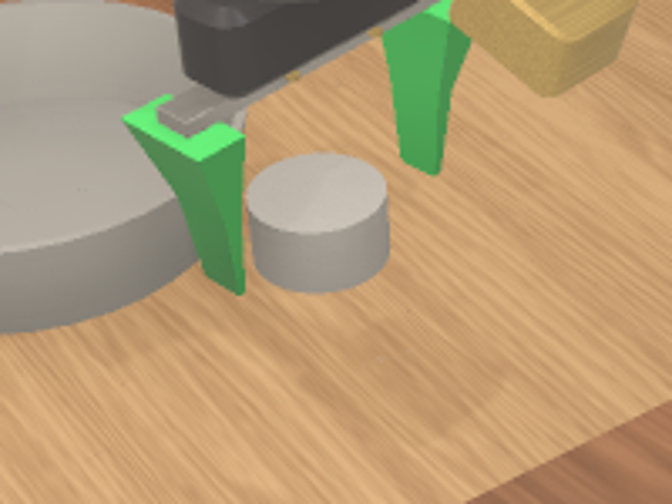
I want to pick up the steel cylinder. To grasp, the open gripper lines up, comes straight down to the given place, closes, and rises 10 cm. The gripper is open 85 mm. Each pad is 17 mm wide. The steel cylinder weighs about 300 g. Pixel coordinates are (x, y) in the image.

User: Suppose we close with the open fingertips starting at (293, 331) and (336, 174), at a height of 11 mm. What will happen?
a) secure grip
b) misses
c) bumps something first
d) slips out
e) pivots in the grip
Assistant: a
